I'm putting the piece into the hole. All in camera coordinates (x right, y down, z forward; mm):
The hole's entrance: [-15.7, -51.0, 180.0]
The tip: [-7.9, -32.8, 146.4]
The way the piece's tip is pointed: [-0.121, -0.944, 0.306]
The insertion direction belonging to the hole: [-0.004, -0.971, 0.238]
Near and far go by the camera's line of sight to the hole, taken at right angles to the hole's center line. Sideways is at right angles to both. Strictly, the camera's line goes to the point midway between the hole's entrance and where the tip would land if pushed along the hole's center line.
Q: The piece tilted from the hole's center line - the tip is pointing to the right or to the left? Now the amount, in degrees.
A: left, 6°
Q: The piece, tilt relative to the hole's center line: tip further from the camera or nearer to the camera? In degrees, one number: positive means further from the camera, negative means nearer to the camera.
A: 5
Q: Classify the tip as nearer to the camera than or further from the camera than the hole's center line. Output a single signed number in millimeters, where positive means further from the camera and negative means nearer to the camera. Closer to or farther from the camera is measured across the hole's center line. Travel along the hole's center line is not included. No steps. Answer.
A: -28.8
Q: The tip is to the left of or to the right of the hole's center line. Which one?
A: right
